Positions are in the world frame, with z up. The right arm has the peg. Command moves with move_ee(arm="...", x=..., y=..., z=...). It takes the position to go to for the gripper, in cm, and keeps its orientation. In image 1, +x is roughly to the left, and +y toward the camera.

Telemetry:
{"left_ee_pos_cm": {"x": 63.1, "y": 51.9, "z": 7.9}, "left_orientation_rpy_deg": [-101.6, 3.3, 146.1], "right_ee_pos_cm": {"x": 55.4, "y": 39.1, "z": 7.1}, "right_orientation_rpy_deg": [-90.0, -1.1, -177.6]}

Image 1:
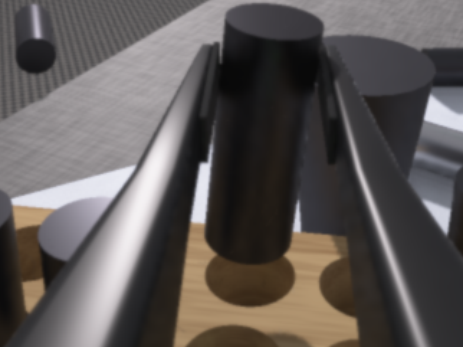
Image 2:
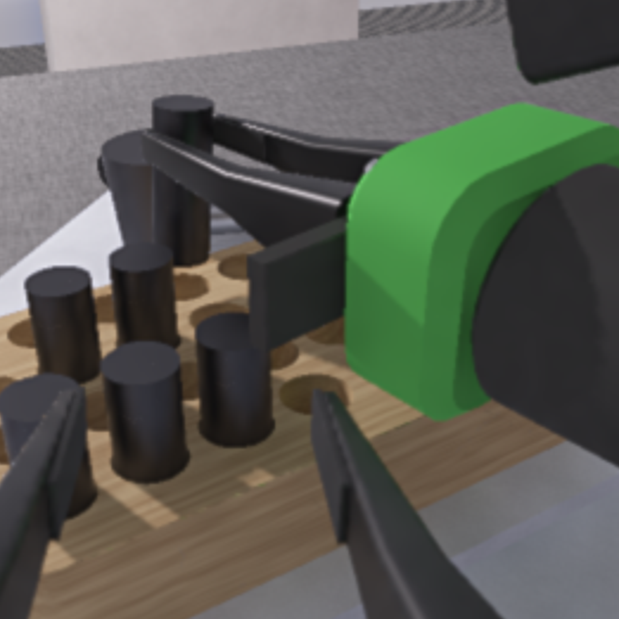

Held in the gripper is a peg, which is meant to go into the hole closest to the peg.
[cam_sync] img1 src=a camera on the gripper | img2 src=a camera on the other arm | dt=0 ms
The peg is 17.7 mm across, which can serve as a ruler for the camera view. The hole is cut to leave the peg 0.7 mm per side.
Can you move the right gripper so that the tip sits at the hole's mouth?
move_ee(arm="right", x=55.4, y=38.9, z=6.0)

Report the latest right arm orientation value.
[-90.0, -1.1, -177.6]

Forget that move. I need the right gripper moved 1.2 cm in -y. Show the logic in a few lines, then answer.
Now at {"x": 55.4, "y": 39.1, "z": 7.1}
Move by {"x": 0.0, "y": -1.2, "z": 0.0}
x: 55.4 + 0.0 = 55.4
y: 39.1 - 1.2 = 37.9
z: 7.1 + 0.0 = 7.1
Answer: move_ee(arm="right", x=55.4, y=37.9, z=7.1)
